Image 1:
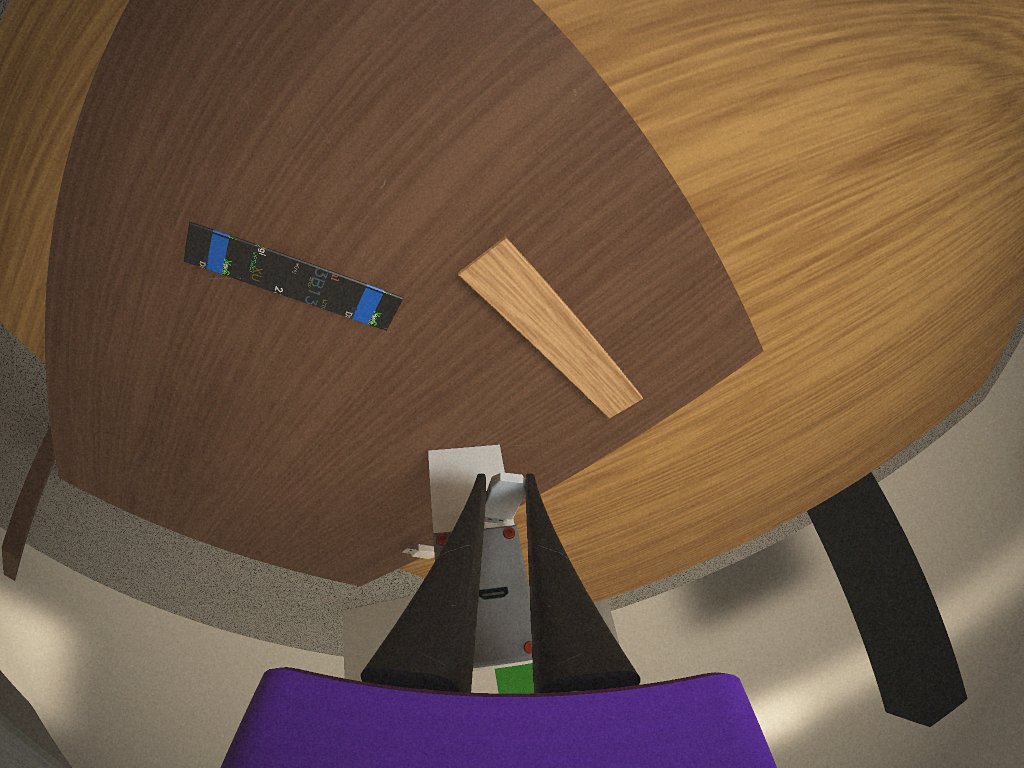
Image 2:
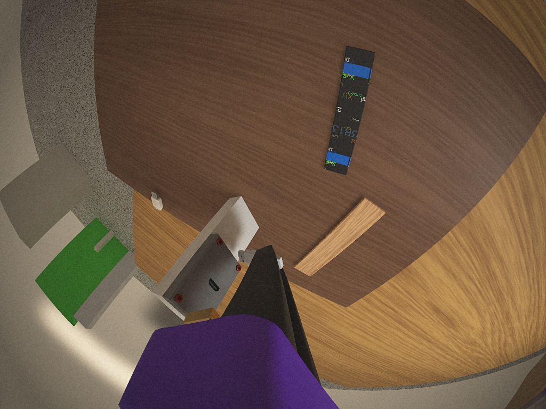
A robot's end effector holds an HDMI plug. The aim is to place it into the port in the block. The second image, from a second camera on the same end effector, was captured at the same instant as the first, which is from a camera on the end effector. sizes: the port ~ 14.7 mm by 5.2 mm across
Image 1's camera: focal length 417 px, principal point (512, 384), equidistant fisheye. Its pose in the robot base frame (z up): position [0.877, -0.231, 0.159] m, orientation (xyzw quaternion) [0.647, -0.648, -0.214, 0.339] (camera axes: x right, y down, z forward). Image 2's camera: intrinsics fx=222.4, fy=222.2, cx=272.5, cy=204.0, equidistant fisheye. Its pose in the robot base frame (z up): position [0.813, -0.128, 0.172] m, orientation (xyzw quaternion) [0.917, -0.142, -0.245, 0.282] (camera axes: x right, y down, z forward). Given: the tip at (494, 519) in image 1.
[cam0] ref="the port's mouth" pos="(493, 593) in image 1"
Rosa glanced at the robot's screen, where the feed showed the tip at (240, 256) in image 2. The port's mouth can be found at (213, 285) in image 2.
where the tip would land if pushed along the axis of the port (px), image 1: (493, 521)
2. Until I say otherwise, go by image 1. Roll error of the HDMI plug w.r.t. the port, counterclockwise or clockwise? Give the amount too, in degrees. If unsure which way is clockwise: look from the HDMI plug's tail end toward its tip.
9 degrees clockwise
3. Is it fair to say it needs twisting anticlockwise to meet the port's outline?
Yes
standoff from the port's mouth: 2 mm
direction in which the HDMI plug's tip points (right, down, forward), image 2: [-0.89, -0.01, 0.46]
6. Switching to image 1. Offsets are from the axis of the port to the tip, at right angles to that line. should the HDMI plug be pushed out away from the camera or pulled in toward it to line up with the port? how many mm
pulled in toward the camera, 42 mm
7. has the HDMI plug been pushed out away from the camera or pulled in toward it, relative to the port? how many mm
pushed out away from the camera, 42 mm
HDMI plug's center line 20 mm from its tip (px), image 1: (501, 502)
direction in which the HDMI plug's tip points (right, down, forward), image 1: [-0.22, 0.69, 0.69]
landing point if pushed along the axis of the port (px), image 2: (238, 256)
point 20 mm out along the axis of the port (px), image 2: (230, 288)
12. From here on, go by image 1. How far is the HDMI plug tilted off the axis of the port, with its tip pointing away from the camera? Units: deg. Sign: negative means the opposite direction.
-1
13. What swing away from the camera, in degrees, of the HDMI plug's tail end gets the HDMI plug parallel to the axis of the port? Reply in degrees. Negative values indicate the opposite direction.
-1
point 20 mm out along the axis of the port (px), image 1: (494, 582)
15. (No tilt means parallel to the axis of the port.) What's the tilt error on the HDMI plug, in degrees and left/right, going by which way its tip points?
9° left
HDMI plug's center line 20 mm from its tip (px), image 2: (257, 259)
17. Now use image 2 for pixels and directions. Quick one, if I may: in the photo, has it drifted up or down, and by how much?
Up, 30 mm
